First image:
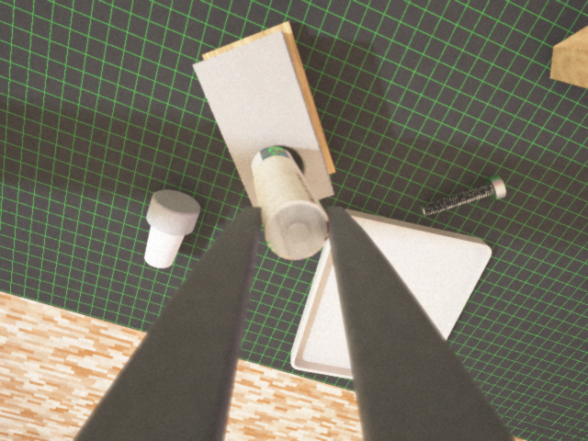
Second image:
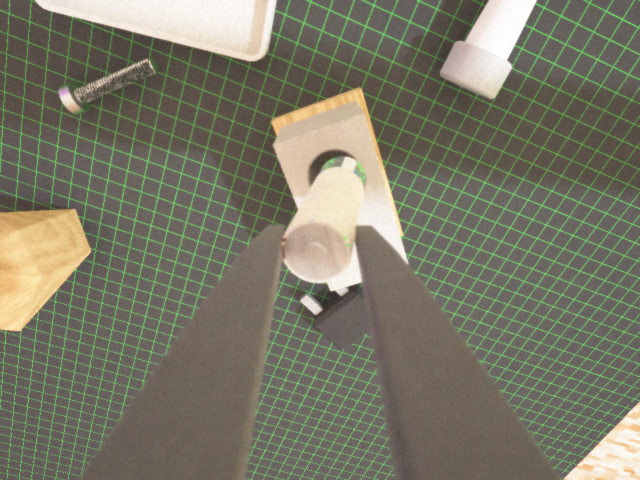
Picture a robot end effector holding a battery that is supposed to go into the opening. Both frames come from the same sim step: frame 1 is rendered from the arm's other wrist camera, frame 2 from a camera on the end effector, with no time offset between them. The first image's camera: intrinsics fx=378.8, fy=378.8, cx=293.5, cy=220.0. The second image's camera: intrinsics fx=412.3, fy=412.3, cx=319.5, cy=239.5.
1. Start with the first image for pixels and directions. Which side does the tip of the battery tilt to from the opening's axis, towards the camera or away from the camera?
Away

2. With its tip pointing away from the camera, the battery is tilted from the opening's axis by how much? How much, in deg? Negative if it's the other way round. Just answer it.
+2

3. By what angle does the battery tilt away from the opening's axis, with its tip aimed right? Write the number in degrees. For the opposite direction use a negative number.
-9
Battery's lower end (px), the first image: (273, 167)
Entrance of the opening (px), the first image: (281, 169)
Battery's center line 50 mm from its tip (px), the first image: (288, 207)
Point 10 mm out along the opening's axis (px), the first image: (280, 175)
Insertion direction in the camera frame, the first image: [0.00, -0.43, 0.90]
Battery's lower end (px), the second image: (342, 179)
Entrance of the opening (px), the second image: (334, 175)
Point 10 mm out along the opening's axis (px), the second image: (334, 182)
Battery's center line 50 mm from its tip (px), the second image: (325, 225)
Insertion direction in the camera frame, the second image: [0.00, -0.43, 0.90]
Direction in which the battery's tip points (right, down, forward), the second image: [0.16, -0.43, 0.89]
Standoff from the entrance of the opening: 1.7 mm
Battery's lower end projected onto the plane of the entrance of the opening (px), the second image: (342, 178)
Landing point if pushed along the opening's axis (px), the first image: (273, 166)
